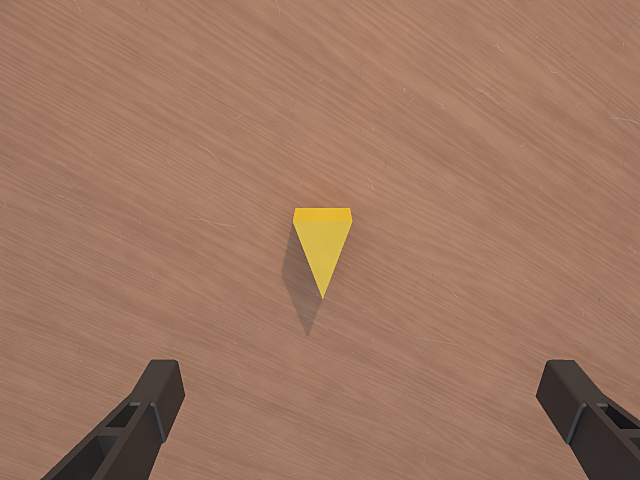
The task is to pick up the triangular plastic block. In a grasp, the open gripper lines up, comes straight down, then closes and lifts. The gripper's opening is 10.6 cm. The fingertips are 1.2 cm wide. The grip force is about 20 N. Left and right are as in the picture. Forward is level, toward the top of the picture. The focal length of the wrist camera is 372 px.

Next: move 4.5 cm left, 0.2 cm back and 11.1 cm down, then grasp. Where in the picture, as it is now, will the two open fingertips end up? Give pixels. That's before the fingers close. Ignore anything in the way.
(173, 234) and (357, 233)

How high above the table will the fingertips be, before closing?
1.1 cm

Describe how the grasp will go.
It's held firmly, and lifts cleanly.

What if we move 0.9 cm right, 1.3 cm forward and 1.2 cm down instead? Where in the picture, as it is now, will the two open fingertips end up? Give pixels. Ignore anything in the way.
(218, 317) and (558, 317)

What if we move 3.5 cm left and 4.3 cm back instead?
(100, 470) and (405, 471)

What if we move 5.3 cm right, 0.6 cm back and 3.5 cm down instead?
(350, 322) and (624, 322)

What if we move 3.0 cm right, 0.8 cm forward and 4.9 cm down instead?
(293, 273) and (554, 272)

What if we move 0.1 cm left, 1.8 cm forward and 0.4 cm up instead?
(163, 338) and (560, 338)

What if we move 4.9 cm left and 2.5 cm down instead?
(71, 324) and (364, 323)

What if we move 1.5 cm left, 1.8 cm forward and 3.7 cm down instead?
(169, 264) and (457, 263)

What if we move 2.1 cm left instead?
(112, 377) and (468, 378)
